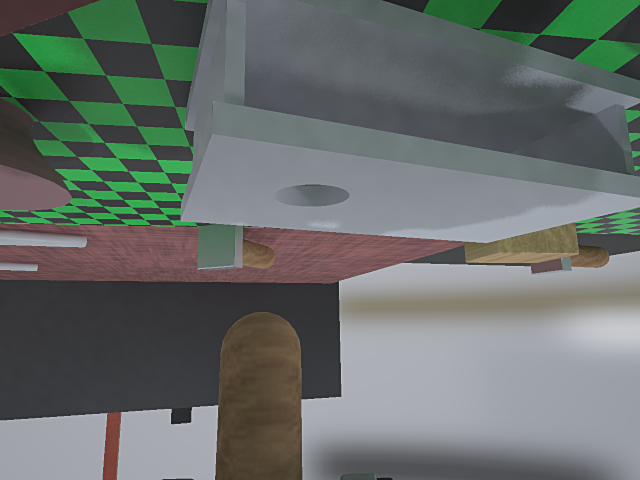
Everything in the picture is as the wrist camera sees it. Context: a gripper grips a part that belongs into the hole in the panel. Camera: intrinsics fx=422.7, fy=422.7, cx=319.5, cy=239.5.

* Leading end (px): (261, 312)
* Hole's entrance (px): (311, 196)
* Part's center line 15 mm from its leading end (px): (260, 393)
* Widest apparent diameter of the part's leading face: 15 px
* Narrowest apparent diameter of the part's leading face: 2 px
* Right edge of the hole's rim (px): (349, 196)
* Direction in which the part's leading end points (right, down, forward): [-0.02, -0.96, 0.29]
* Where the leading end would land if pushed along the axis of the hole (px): (263, 199)
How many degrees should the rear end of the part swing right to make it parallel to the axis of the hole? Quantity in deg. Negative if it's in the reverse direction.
0
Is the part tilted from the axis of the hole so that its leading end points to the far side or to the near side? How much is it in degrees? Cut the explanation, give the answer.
6° to the far side
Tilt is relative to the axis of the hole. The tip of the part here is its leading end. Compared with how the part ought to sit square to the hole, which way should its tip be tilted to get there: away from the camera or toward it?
Toward it
